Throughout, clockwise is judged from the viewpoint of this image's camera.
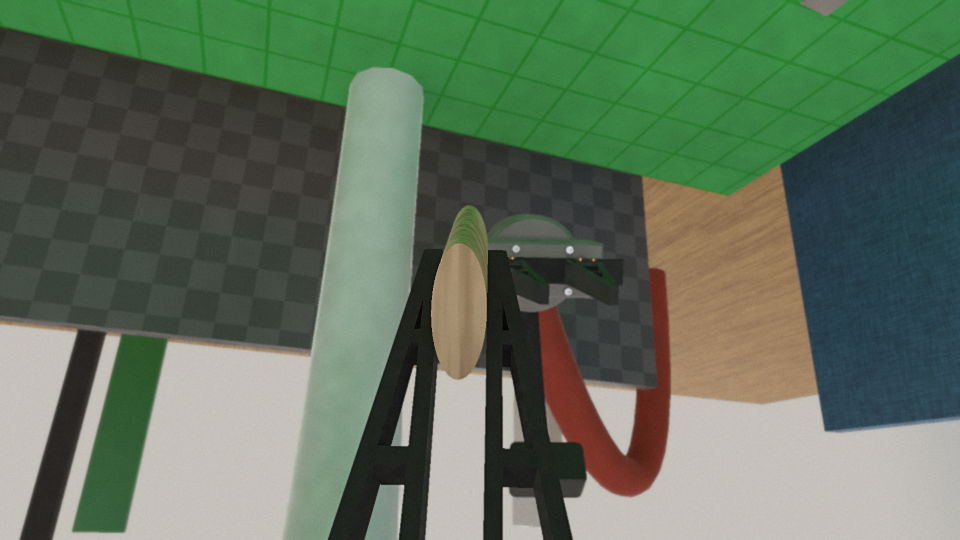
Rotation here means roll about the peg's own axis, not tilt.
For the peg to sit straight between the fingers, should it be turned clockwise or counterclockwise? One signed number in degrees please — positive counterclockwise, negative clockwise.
1
